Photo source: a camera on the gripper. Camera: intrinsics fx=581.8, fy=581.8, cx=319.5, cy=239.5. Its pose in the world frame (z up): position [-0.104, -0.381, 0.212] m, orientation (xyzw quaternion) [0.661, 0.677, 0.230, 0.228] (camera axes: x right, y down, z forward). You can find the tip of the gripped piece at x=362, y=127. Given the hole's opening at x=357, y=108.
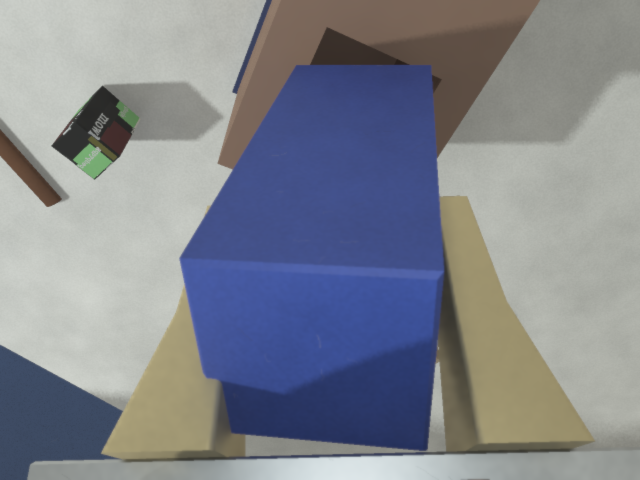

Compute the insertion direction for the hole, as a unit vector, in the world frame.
[0.00, 0.00, -1.00]
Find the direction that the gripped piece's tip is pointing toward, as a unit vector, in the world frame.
[0.08, 0.14, -0.99]
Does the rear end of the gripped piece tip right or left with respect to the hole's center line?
Left
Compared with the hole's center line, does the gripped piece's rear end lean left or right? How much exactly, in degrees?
Left, 7.1°
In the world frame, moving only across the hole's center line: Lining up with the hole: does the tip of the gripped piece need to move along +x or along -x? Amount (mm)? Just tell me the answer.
-x, 0.1 mm
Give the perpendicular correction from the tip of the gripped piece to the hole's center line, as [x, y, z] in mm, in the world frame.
[-0.1, -1.0, 0.0]
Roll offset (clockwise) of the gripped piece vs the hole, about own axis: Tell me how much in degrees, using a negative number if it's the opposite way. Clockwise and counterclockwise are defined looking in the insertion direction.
-26.7
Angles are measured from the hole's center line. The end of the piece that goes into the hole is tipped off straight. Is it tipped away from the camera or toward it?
away
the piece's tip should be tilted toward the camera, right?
yes
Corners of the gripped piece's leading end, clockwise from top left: x=300, y=66, x=427, y=67, x=420, y=183, x=306, y=179
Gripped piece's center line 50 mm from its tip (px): x=342, y=222
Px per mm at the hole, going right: 3.5
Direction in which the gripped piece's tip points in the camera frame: [0.14, -0.54, 0.83]
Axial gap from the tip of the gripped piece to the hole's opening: 11.2 mm
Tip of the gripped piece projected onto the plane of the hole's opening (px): x=360, y=109
